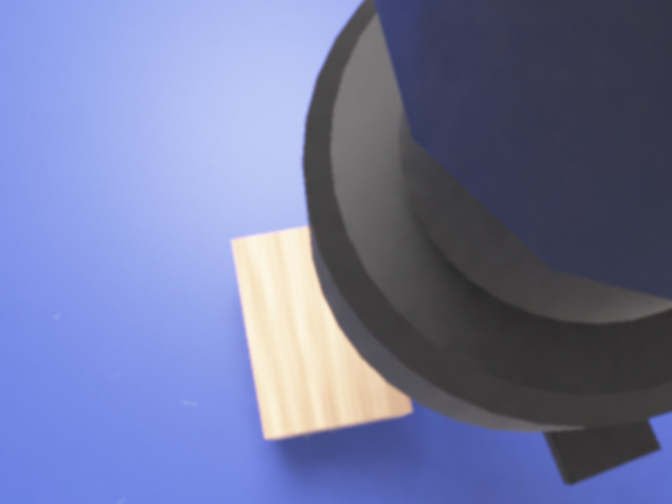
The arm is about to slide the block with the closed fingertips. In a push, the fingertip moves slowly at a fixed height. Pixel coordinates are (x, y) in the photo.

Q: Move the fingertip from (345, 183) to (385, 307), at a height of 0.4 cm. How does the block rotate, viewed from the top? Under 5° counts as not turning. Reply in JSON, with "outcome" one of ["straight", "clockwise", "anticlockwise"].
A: {"outcome": "clockwise"}
